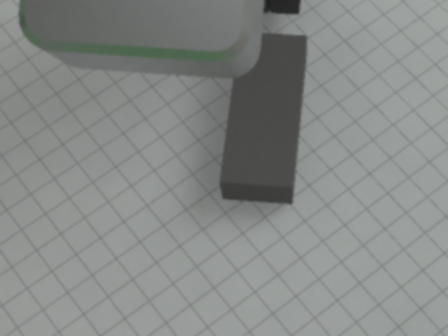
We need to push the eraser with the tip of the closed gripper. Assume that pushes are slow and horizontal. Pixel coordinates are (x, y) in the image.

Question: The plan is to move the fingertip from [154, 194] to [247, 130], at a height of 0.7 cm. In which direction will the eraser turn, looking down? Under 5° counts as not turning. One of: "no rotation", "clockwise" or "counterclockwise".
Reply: counterclockwise
